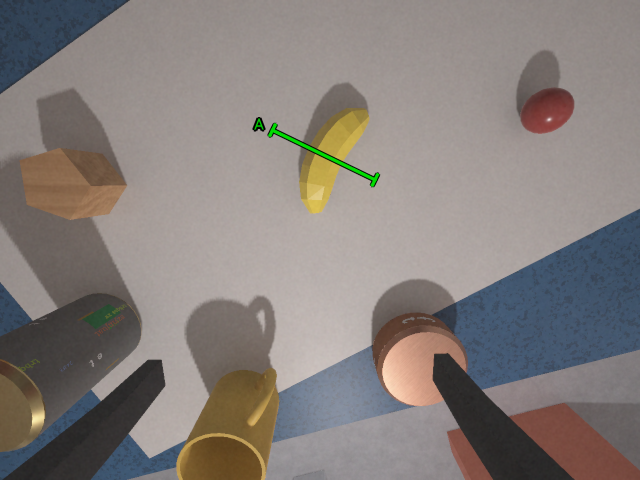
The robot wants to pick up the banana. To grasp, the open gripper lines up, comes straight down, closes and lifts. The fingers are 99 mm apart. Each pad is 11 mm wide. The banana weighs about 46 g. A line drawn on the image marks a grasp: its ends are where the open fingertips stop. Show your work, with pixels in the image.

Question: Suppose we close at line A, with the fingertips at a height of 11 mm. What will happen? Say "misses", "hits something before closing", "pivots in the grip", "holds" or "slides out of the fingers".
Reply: Open fingertips: (272, 130) and (375, 179)
Way in: clear.
The fingers overlap it by 17 mm from their tips.
Width at the pads: 31 mm
Once gripped, the pads press on it head-on.
Weight: about 46 g
Center of mass: (328, 157), 3 mm horizontally from the middle of where it's gripped
The pads can hold that.
Answer: holds
